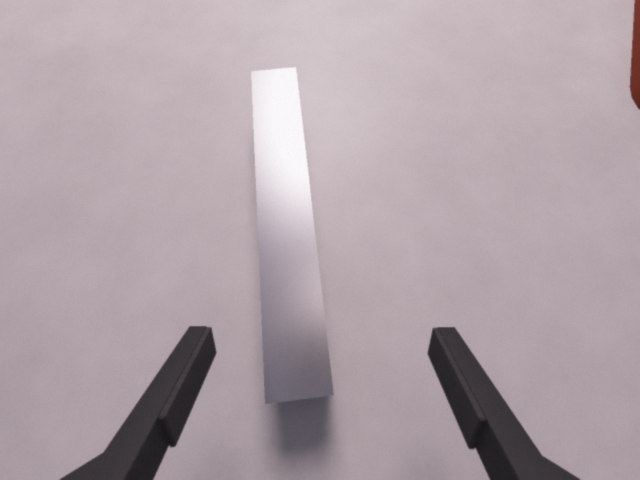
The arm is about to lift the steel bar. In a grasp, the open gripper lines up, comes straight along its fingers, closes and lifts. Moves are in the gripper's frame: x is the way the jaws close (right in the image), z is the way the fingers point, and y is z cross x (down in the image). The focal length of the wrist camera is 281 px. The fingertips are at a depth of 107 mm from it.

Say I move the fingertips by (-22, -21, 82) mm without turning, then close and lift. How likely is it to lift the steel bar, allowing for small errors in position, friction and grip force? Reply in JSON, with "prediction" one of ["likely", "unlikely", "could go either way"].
{"prediction": "could go either way"}

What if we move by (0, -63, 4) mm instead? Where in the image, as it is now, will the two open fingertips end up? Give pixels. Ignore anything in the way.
(187, 171) and (457, 171)

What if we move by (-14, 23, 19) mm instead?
(206, 347) and (377, 348)

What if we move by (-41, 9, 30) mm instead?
(157, 308) and (322, 309)

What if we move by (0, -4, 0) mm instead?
(212, 330) and (431, 331)

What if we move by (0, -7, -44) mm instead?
(144, 456) and (500, 459)

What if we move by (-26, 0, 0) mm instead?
(147, 339) and (361, 340)

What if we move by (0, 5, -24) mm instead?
(190, 408) and (453, 410)
